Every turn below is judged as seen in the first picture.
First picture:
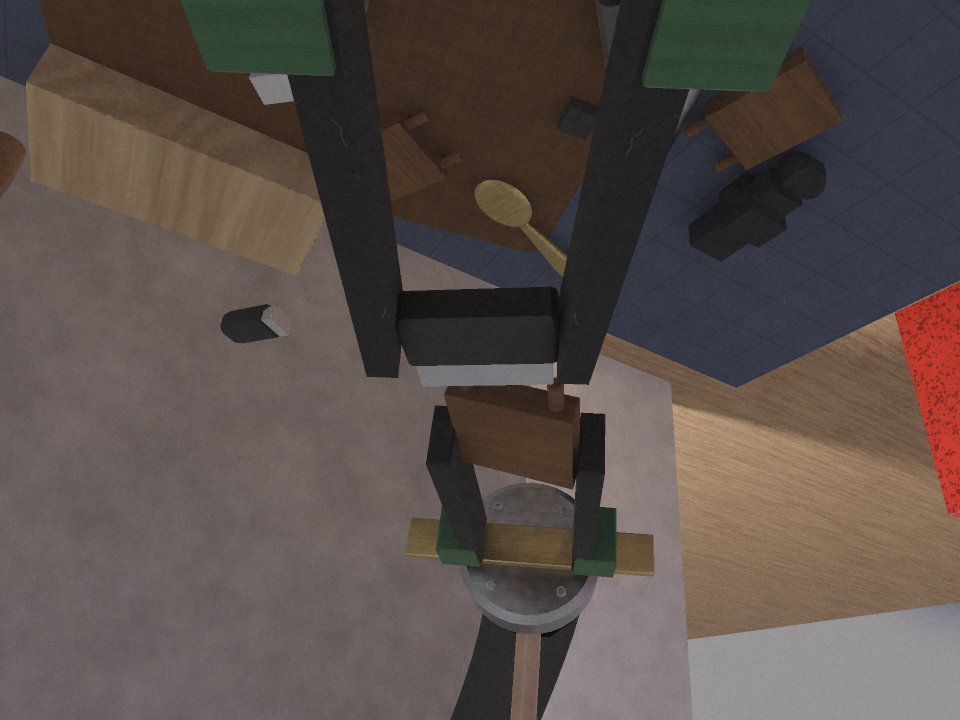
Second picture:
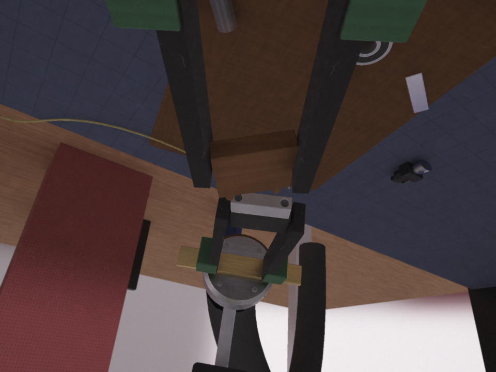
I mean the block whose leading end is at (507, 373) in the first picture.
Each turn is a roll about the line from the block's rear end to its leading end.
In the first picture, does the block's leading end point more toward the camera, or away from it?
Toward
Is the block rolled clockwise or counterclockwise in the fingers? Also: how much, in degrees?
Clockwise, 12°
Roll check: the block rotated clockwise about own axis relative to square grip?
Yes
